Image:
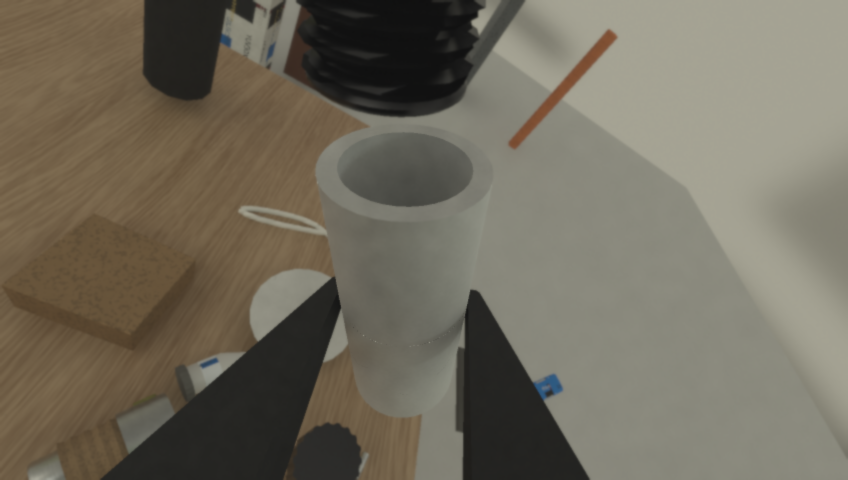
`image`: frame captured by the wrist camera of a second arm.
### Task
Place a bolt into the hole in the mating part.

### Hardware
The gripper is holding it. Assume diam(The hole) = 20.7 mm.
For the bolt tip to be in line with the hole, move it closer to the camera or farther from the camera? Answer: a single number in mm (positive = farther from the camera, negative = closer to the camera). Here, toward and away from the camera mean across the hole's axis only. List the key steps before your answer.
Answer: Tip at (388, 80), hole at (406, 164)
Gap along the axis ≈ 13.4 mm
Pushed straight in, it lands at (390, 173)
Its miss has a component of 9.4 px closer to the camera
Scale that way ≈ 3.66 px/mm
Offset = 9.4 / 3.66 = 2.6 mm
=> 2.6
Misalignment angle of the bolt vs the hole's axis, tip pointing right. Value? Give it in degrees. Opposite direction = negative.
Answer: -4
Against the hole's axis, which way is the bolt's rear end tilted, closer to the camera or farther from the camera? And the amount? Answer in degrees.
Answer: 2 deg closer
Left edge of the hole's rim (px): (337, 163)
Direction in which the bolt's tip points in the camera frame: [-0.13, 0.69, 0.71]
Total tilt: 5 deg
